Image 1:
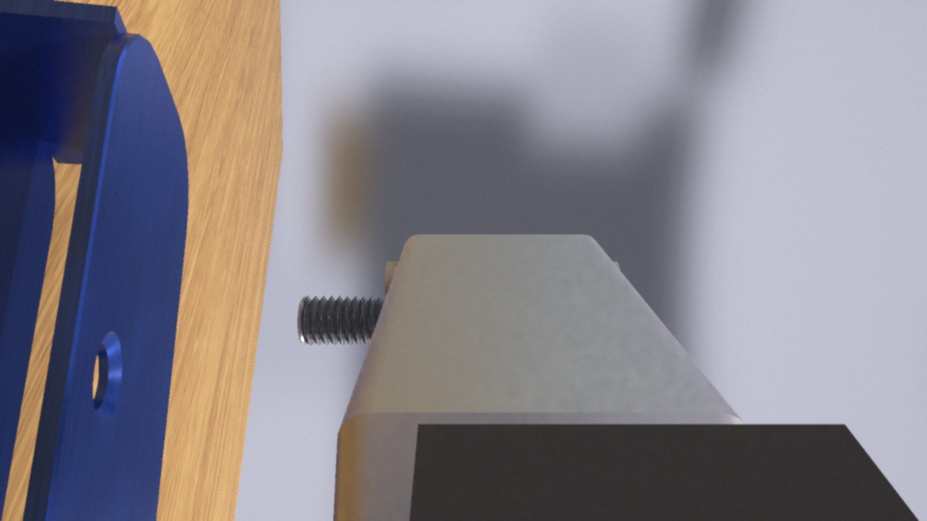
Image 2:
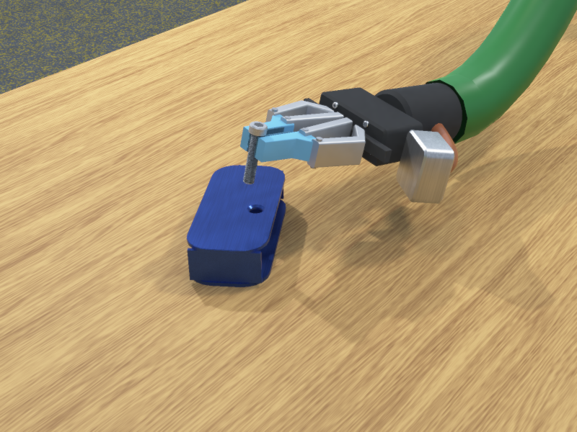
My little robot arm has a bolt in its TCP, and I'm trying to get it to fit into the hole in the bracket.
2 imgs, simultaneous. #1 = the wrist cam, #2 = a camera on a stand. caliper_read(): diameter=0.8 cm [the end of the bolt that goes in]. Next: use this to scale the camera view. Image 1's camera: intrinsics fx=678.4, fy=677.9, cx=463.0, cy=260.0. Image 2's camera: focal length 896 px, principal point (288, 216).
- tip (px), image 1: (303, 320)
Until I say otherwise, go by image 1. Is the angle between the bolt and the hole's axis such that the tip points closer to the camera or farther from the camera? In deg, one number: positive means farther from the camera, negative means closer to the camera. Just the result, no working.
11.6
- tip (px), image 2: (248, 181)
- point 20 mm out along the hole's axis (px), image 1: (253, 376)
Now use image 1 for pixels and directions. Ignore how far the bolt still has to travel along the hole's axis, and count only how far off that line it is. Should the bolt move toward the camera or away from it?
toward
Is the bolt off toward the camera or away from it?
away
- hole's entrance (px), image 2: (255, 208)
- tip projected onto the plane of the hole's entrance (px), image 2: (250, 215)
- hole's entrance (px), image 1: (108, 377)
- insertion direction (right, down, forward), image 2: [0.02, 0.87, 0.50]
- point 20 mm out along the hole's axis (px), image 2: (254, 184)
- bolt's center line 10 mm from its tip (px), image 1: (365, 320)
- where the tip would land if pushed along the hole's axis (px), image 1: (122, 317)
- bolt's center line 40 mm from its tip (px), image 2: (257, 129)
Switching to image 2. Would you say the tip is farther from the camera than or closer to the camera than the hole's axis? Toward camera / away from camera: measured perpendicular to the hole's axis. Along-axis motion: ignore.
closer
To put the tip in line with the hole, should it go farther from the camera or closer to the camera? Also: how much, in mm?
farther, 8.8 mm
